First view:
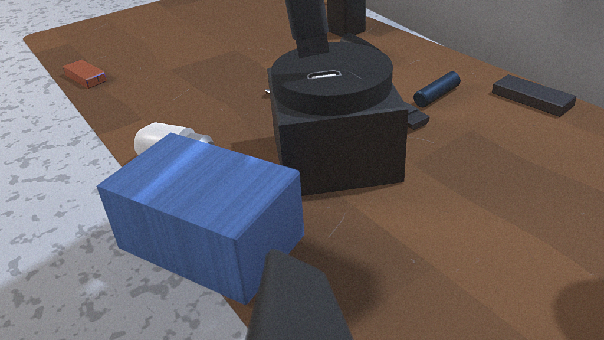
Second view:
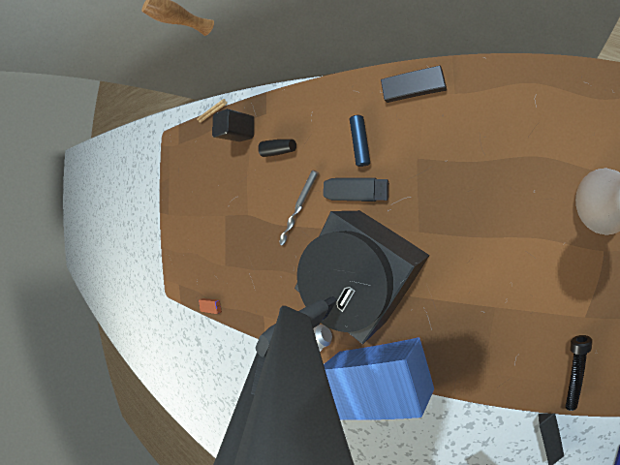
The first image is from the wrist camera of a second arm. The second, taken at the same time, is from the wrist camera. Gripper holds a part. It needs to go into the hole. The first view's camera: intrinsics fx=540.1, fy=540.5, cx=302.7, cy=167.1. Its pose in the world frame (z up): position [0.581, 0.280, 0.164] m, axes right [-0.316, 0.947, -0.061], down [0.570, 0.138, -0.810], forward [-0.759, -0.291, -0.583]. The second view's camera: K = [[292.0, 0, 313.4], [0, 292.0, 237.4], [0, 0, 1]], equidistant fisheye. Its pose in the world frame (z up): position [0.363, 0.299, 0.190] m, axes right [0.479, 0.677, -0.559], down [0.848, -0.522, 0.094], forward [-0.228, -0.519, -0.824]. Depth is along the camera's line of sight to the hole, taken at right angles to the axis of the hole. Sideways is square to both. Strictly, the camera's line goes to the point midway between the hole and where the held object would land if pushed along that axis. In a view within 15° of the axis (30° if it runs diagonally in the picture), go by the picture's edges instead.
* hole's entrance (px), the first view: [323, 74]
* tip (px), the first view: [313, 53]
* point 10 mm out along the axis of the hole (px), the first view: [322, 54]
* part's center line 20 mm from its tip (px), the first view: [306, 11]
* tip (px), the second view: [329, 305]
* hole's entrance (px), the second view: [344, 298]
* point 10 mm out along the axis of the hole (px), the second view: [335, 303]
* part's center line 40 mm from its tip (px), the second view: [277, 337]
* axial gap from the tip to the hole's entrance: 9.7 mm
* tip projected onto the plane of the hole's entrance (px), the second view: [338, 300]
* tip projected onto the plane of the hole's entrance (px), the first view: [314, 73]
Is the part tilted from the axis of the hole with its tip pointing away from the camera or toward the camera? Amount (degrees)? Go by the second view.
toward, 6 degrees
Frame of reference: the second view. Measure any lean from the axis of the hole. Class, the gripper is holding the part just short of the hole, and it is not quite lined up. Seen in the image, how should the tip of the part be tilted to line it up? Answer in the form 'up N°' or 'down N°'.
down 2°
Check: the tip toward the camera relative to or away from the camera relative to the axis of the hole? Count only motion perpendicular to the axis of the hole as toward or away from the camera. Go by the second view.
away
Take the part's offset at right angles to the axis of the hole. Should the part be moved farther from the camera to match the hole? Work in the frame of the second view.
No
